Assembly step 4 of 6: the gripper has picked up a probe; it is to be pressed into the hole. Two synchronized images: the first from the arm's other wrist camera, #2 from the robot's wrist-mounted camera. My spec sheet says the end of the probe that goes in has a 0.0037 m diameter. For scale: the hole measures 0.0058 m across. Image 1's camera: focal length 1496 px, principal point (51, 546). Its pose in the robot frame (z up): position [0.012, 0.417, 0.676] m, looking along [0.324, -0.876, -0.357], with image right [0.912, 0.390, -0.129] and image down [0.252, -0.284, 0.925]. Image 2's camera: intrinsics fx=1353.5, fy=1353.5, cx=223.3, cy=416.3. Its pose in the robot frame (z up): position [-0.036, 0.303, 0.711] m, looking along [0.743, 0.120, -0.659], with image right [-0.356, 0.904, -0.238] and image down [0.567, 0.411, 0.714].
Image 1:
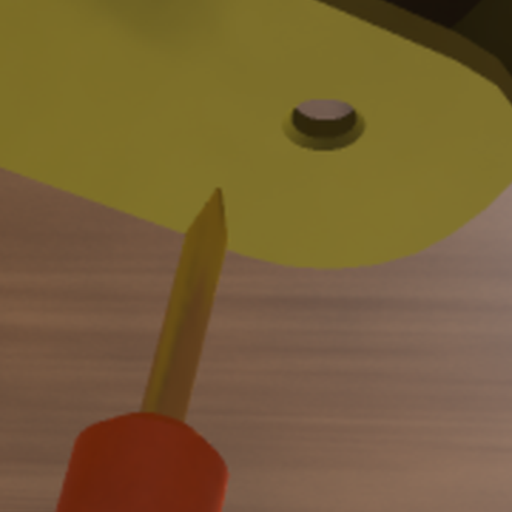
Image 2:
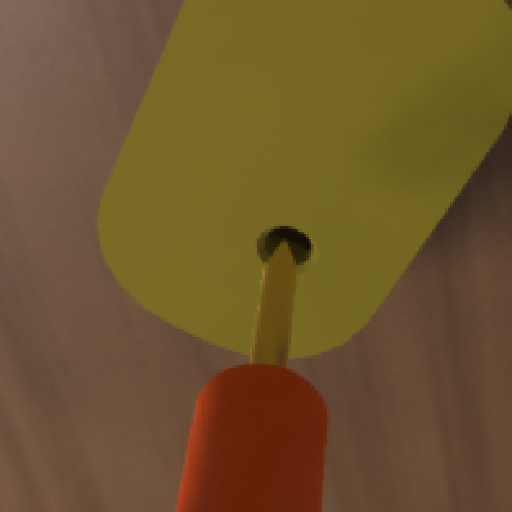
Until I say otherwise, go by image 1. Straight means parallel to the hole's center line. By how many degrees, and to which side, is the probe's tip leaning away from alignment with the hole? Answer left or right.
6 degrees, right
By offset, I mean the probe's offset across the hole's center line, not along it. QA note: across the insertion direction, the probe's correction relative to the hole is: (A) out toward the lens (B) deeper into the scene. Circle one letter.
B
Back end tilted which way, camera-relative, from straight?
Toward the camera.
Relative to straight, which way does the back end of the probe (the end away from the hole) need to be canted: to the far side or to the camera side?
Far side
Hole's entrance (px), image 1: (323, 125)
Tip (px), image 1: (218, 190)
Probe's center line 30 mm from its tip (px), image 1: (147, 477)
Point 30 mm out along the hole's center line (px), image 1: (299, 427)
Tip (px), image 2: (284, 243)
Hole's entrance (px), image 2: (287, 250)
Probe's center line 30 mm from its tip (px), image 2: (260, 424)
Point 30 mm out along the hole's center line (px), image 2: (226, 435)
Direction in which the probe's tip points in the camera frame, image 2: [0.11, -0.65, 0.75]
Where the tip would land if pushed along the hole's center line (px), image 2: (301, 192)
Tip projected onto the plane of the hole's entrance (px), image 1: (228, 104)
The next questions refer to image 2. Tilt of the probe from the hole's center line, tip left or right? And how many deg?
Left, 6°
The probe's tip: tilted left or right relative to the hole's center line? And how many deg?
Left, 6°
